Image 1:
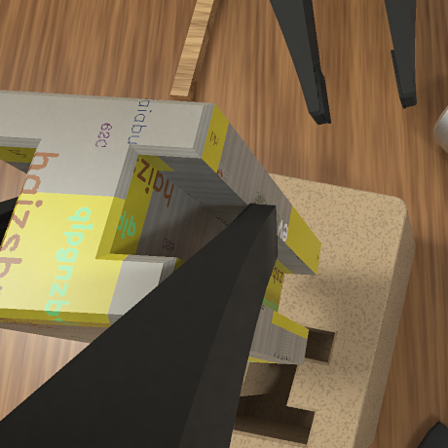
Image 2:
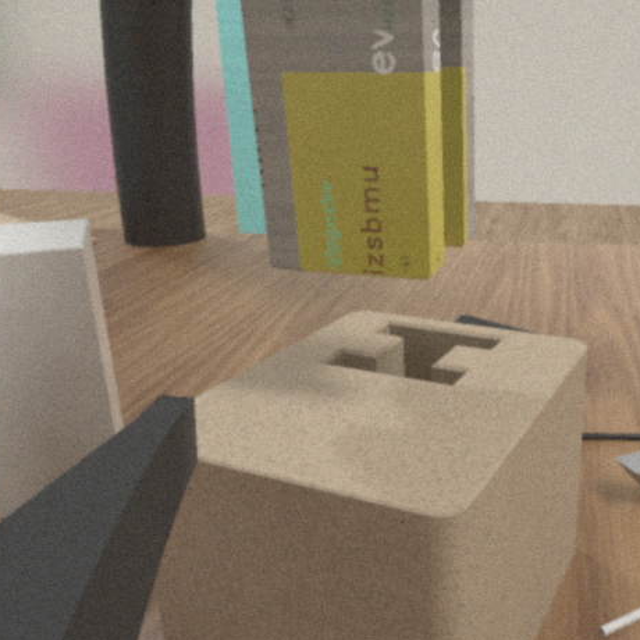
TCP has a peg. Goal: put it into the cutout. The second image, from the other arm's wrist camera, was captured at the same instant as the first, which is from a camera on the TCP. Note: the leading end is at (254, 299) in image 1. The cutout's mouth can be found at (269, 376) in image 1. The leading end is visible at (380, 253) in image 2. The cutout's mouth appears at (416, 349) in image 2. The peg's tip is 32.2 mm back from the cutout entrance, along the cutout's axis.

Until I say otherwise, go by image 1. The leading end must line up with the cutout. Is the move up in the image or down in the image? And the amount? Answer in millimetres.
down, 22.6 mm

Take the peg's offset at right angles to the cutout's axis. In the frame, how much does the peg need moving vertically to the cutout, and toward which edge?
22.6 mm, toward the bottom edge

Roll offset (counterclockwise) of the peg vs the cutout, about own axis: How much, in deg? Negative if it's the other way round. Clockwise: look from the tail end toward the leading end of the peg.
7

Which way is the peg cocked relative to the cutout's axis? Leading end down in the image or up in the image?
down

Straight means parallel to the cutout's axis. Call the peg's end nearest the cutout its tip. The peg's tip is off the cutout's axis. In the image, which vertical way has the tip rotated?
Down
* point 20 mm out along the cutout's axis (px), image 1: (251, 376)
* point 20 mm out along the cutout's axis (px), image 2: (414, 279)
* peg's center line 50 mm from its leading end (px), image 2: (366, 23)
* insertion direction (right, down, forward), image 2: [0.00, 0.94, 0.34]
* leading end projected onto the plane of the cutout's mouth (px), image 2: (384, 379)
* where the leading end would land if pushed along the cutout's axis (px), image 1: (281, 309)

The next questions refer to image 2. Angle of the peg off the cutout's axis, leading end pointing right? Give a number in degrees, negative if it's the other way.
1

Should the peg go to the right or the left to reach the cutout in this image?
The right

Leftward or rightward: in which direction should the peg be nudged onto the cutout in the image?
Rightward
